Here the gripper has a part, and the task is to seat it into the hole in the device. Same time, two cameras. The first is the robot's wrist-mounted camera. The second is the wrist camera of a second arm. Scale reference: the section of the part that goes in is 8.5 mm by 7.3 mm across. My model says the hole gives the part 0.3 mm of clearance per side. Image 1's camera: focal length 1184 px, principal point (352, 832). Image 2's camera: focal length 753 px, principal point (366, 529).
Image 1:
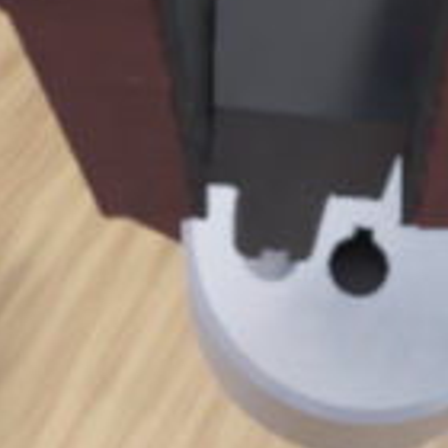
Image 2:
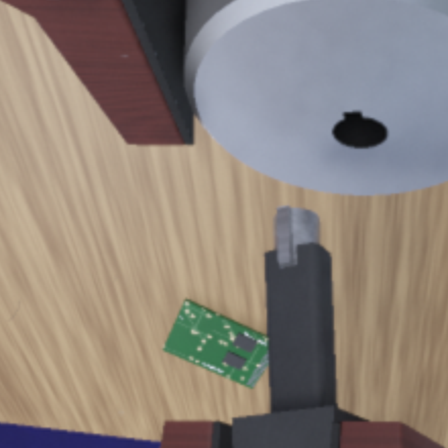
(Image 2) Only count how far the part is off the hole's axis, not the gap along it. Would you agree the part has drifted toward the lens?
No
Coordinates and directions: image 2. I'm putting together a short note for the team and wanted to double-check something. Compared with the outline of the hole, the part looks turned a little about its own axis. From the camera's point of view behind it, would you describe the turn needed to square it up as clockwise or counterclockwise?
Clockwise
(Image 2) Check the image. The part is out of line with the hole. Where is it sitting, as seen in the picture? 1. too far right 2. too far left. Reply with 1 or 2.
2
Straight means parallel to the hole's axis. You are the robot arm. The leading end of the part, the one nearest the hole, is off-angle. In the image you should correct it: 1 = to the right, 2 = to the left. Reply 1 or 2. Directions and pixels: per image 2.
1
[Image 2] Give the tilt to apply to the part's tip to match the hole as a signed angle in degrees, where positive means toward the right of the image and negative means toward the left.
+4°
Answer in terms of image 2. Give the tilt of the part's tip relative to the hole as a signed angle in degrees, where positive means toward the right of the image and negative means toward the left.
-4°
